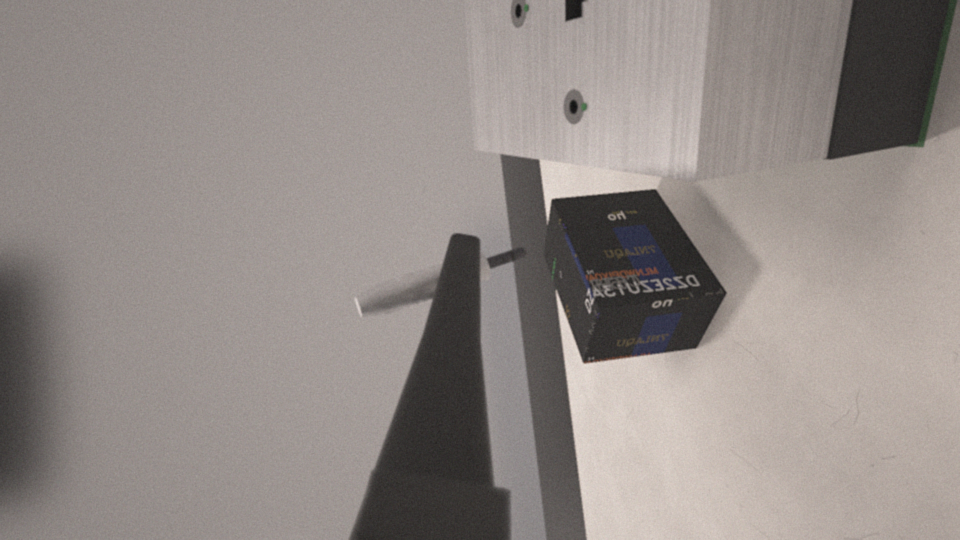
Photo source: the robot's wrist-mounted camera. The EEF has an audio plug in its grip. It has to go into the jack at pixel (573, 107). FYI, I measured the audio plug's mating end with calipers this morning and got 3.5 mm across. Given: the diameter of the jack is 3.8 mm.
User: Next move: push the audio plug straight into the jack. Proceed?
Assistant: Not yet. Swing the audio plug's tail end 6° up in the image and 3° towards the camera, pivoting on its tip. Move the audio plug 38.1 mm up in the image and 20.7 mm towards the camera. Then push it straight in.
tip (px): x=523, y=251
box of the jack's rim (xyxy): [569, 99, 578, 114]
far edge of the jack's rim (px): x=569, y=108
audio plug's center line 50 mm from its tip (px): x=366, y=304
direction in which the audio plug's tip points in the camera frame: [0.89, -0.30, 0.35]
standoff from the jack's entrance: 9.6 mm
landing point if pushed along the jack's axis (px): x=549, y=246
